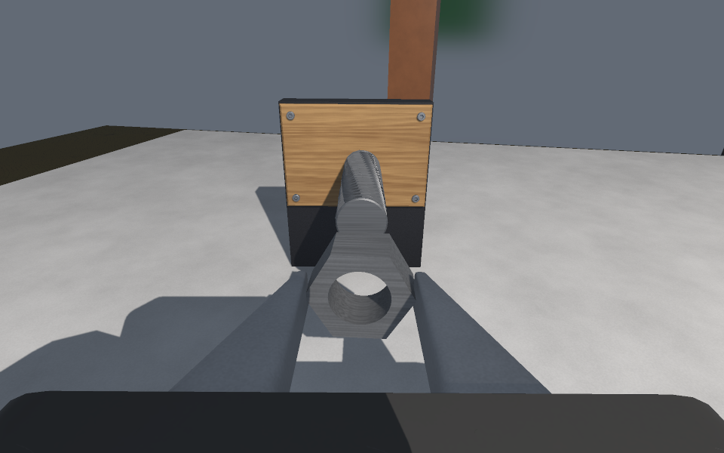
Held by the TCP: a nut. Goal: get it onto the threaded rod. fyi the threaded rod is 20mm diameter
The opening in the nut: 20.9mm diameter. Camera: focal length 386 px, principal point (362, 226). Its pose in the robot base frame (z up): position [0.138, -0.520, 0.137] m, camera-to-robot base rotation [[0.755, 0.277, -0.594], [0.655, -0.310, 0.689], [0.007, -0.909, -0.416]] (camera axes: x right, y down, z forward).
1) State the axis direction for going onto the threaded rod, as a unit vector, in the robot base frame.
[-0.65, 0.76, 0.00]
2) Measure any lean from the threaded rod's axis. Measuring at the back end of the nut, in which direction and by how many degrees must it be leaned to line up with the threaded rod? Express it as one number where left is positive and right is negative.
-3°
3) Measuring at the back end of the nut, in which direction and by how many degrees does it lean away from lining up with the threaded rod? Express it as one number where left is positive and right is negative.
+3°
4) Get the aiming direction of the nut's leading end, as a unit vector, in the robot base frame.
[-0.61, 0.79, 0.00]
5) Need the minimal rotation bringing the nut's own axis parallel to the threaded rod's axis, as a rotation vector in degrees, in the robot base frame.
[0, 0, 3]
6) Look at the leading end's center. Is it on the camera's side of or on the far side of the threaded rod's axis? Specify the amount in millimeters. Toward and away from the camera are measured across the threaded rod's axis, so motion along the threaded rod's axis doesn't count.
16 mm to the far side
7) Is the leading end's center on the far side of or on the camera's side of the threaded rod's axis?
Far side
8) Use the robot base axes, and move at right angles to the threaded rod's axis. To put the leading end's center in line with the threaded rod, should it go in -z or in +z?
+z
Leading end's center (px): (362, 271)
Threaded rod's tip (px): (361, 223)
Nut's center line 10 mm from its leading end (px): (360, 287)
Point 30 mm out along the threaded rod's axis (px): (361, 264)
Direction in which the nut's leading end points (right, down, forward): [0.06, -0.42, 0.91]
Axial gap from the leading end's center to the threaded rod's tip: 8 mm
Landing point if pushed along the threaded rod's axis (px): (362, 261)
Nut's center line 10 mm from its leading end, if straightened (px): (362, 287)
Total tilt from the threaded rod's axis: 3 deg
